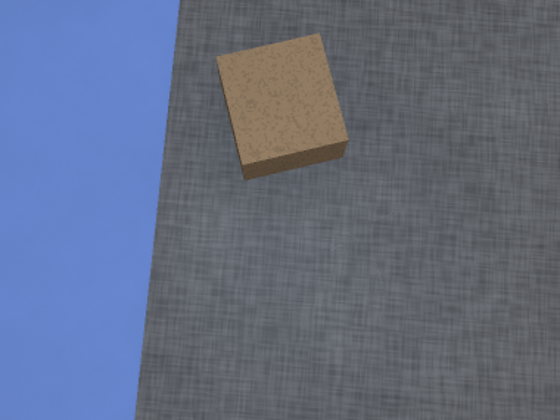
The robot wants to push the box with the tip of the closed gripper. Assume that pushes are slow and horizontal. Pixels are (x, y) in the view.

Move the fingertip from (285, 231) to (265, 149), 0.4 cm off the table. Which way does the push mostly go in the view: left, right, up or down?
up

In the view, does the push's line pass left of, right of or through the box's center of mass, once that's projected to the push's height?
Left of it

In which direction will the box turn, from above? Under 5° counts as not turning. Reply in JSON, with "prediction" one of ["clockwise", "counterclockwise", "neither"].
{"prediction": "clockwise"}
